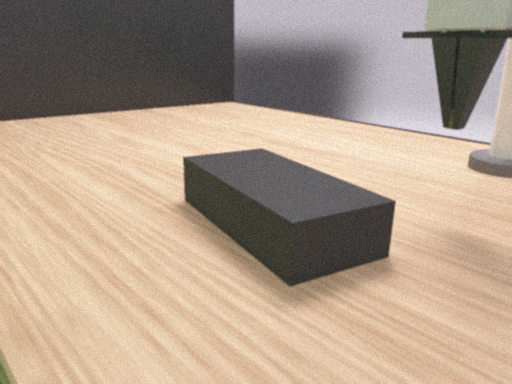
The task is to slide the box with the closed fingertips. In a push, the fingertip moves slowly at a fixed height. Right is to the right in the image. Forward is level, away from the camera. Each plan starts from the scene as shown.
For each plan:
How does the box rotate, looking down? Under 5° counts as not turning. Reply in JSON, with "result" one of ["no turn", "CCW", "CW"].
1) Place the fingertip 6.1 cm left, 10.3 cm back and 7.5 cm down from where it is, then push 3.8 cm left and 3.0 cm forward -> {"result": "no turn"}
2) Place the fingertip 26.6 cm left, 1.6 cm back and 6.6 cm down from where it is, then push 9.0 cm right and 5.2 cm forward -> {"result": "CW"}
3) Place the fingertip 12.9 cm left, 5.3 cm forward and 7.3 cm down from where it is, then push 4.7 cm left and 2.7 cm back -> {"result": "CCW"}
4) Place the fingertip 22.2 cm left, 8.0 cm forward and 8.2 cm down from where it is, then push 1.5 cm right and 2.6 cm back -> {"result": "no turn"}
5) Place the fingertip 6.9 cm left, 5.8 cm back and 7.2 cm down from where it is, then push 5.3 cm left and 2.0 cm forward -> {"result": "CW"}
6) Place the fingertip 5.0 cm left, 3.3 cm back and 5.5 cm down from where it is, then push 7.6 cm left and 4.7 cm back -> {"result": "CW"}
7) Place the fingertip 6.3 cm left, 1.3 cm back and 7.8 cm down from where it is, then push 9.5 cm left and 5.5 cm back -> {"result": "CW"}
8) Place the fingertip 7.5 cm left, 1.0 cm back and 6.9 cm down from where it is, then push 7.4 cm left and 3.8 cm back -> {"result": "CW"}
